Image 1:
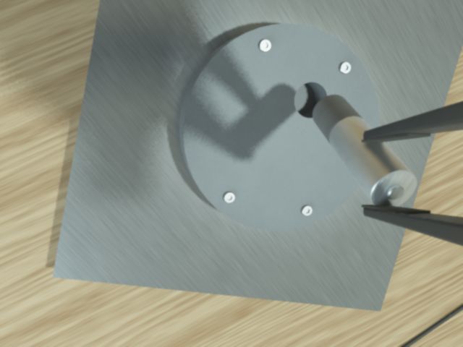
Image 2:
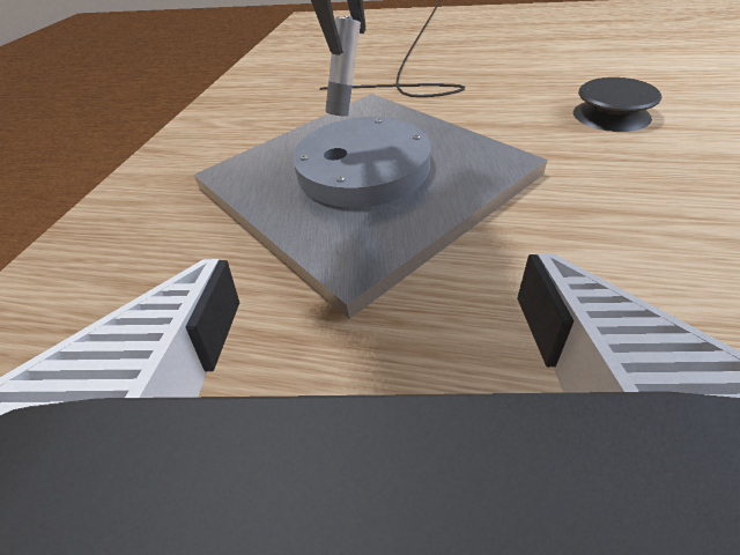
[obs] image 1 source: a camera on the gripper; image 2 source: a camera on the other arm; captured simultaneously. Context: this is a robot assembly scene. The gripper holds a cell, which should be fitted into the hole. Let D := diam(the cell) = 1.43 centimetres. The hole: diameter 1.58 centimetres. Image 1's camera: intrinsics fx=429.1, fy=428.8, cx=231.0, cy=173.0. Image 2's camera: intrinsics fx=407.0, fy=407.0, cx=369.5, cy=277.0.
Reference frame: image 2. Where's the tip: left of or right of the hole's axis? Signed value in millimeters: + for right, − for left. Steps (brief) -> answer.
Tip at (336, 114), hole at (335, 154)
Gap along the axis ≈ 26.6 mm
Pushed straight in, it lands at (342, 153)
Its miss has a component of 7.0 px right
Scale that way ≈ 1.51 px/mm
Offset = 7.0 / 1.51 = 4.6 mm
Final answer: 4.6
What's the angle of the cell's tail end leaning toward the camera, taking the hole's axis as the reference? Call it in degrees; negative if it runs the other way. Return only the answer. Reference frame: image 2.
-17
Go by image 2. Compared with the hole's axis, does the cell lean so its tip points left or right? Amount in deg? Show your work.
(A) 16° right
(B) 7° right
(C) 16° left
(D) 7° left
Tip at (336, 114)
50 mm back along its center line: (348, 19)
If it were straight, that would be at (323, 21)
The difference has a component of 25.6 px right
At about 1.85 px/mm, that's 25.6 / 1.85 = 13.8 mm
Its tail end leans asin(13.8 / 50) = 16° that way, so its tip points left
Final answer: C
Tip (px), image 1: (329, 111)
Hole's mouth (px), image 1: (311, 100)
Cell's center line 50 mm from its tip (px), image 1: (394, 191)
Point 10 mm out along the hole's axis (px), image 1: (320, 101)
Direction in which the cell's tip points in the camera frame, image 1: [-0.19, -0.58, 0.79]
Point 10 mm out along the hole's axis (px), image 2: (333, 140)
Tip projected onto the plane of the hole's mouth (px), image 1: (302, 106)
